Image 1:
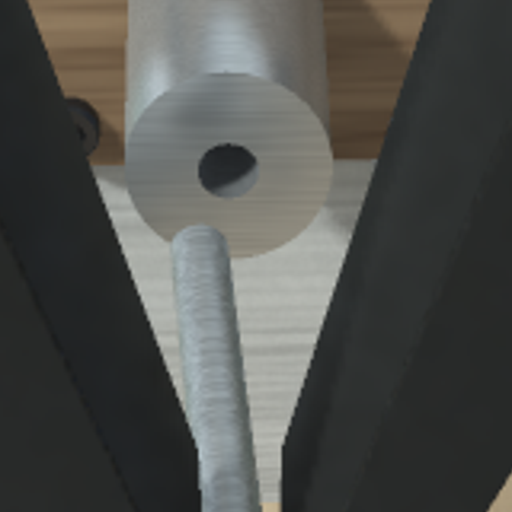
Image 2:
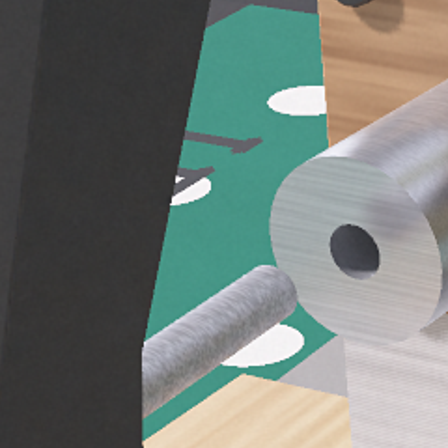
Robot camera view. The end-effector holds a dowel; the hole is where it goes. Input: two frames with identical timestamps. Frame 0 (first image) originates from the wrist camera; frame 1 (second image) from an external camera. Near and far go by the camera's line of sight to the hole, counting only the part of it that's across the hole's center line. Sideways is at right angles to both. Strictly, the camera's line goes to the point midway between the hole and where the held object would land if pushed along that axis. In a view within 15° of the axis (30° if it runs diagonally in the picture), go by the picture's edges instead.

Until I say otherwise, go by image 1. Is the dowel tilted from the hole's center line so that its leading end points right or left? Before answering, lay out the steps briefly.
Leading end at (198, 248)
30 mm back along its center line: (226, 486)
If it were straight, that would be at (200, 495)
The difference has a component of 26.2 px right
At about 12.04 px/mm, that's 26.2 / 12.04 = 2.2 mm
Its tail end leans asin(2.2 / 30) = 4° that way, so its leading end points left
Answer: left
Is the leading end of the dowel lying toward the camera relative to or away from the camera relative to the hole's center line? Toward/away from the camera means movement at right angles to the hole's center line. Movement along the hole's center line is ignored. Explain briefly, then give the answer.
Image 1: leading end at (198, 248), hole at (228, 171)
Image 2: leading end at (274, 290), hole at (354, 252)
Let g be the gap along the axis, d the offset away from image 1's camera, and s the offset to the right in image 1
s ≈ -2.8 mm
In image 1 it looks 6.3 mm out along the axis: 0.6 g + 0.8 d + 0.01 s = 6.3
In image 2 it looks -1.1 mm across the axis (down is positive): 0.79 d + 0.62 s = -1.1
Solving: g = 9.5 mm, d = 0.8 mm
Answer: away
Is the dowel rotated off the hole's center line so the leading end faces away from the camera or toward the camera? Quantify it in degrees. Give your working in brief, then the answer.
If it were straight, the dowel would be seen about 39° from end-on
It's seen about 37° from end-on
Its tail end leans 39 - 37 = 2° toward the camera, so its leading end points away from the camera
Answer: away, 2 degrees
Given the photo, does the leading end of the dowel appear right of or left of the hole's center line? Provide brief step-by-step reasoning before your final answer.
Leading end at (198, 248), hole at (228, 171)
Gap along the axis ≈ 9.4 mm
Pushed straight in, it lands at (198, 179)
Its miss has a component of 30.3 px left
Scale that way ≈ 10.62 px/mm
Offset = 30.3 / 10.62 = 2.9 mm
Answer: left
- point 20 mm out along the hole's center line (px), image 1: (231, 322)
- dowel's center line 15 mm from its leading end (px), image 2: (186, 350)
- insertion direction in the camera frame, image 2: [0.41, -0.40, 0.82]
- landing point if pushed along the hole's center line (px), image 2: (330, 254)
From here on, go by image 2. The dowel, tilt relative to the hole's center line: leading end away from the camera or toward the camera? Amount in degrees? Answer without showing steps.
away, 4 degrees
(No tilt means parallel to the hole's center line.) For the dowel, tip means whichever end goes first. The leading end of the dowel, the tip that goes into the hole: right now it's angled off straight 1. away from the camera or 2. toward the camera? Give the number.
1
